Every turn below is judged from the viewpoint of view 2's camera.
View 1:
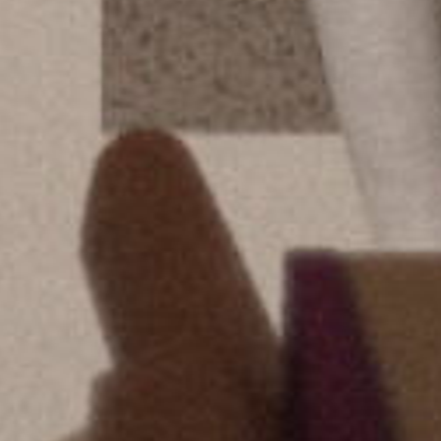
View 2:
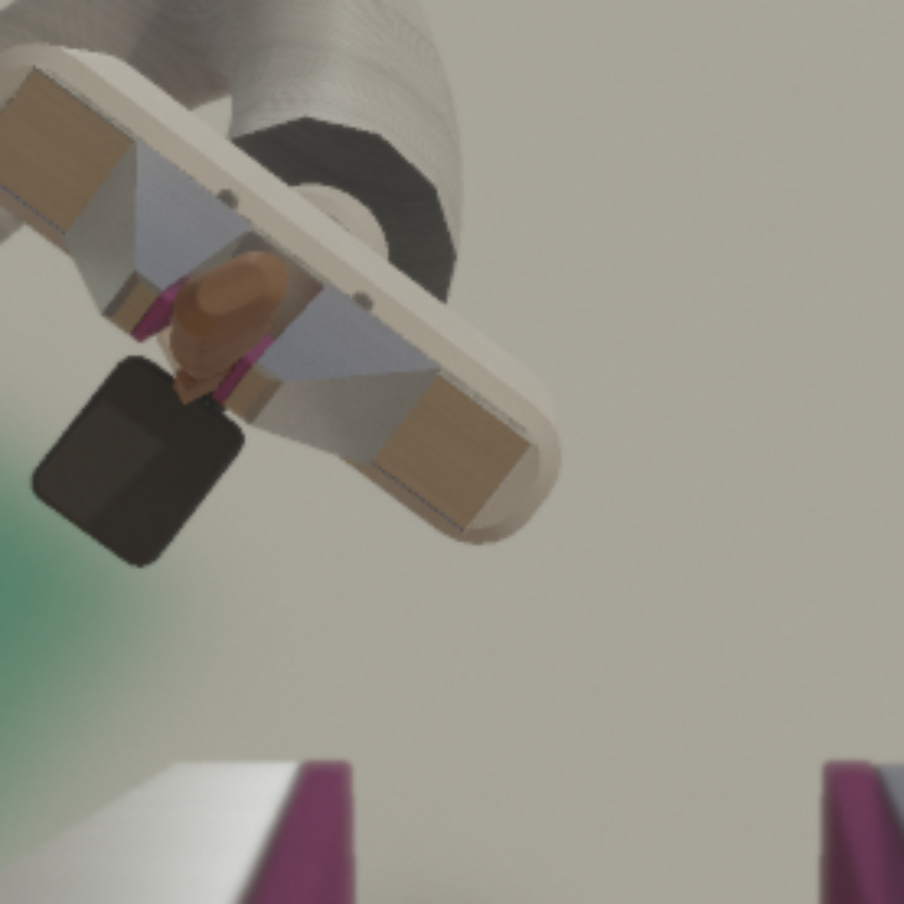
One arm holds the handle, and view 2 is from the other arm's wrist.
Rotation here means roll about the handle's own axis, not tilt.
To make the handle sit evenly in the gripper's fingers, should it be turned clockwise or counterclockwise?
counterclockwise
